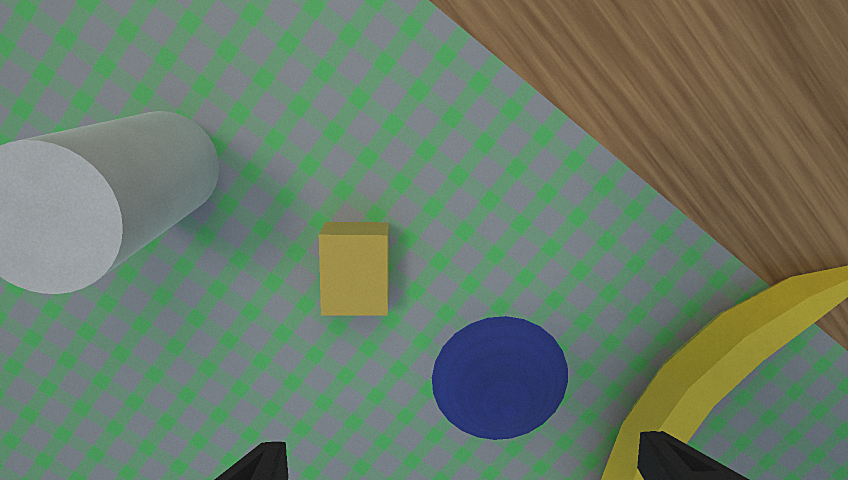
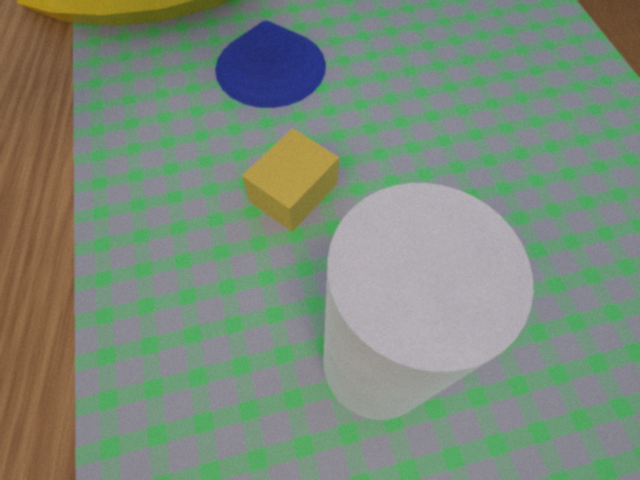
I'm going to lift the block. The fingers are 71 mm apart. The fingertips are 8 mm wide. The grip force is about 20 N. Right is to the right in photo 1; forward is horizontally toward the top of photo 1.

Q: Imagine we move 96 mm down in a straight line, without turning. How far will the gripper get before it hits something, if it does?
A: All the way
